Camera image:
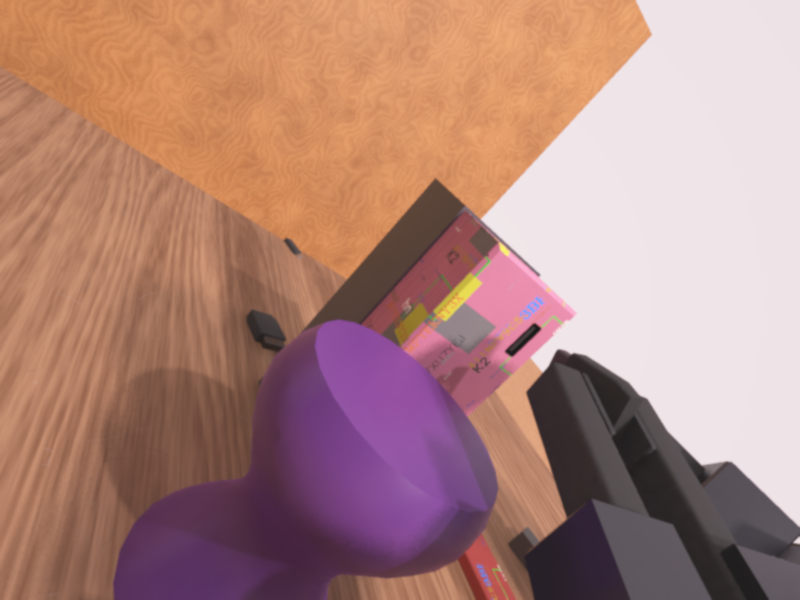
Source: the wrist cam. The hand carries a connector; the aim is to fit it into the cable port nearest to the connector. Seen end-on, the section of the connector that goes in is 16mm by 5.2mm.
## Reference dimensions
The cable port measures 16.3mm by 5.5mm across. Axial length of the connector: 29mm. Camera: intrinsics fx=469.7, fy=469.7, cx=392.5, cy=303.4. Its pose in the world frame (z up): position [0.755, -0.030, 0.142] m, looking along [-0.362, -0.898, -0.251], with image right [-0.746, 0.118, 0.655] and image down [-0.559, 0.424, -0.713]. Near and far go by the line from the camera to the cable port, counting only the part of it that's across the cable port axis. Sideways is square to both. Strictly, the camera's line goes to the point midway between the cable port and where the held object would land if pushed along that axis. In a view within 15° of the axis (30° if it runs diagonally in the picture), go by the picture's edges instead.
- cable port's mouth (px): (523, 340)
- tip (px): (551, 369)
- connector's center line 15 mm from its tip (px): (585, 394)
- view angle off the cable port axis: 44 degrees
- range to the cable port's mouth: 18.8 cm
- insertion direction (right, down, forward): [-0.21, -0.49, 0.84]
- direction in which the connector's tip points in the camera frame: [-0.43, -0.40, 0.81]
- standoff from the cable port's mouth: 23 mm
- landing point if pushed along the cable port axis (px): (520, 331)

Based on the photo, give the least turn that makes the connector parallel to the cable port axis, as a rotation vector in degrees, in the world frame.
[-12, -2, -7]

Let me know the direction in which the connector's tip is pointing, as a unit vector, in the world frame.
[0.25, -0.95, -0.20]

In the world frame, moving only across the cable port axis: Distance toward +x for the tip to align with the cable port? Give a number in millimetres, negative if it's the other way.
-4

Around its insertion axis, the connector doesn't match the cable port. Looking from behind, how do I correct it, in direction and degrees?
Clockwise by 17°

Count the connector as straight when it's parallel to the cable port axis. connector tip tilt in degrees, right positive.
-13

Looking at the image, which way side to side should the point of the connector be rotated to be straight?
Right

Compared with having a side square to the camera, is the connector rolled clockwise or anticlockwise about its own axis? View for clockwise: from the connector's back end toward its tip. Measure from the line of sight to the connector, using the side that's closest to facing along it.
anticlockwise

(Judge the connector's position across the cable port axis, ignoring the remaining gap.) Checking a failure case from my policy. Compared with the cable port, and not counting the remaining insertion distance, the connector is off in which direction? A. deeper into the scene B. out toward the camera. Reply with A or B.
B

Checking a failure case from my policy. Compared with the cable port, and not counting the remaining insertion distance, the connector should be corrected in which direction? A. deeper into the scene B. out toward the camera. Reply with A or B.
A
